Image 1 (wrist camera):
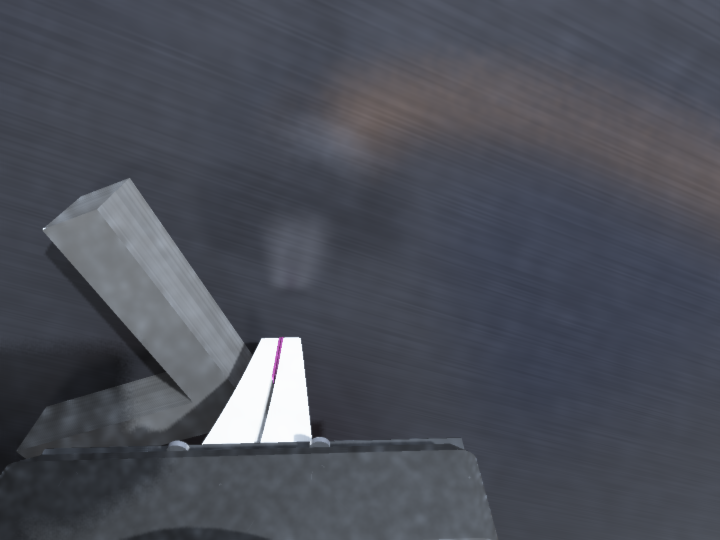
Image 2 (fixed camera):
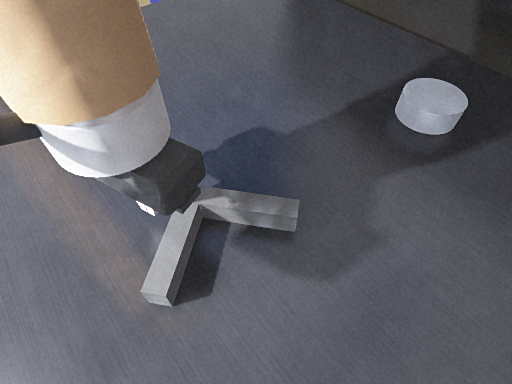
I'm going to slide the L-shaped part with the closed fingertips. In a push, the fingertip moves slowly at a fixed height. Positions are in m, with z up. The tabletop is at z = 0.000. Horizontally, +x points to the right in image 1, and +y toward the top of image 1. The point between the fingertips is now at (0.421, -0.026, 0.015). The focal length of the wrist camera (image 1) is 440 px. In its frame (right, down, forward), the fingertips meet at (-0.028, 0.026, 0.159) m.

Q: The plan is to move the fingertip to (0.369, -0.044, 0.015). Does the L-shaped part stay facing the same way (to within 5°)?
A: Yes.

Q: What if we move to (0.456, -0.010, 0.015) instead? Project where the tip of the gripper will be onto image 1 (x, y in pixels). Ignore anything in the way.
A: (379, 305)

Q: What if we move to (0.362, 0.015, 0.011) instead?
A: (79, 240)

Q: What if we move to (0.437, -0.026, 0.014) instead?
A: (323, 339)

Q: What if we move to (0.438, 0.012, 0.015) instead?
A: (324, 252)
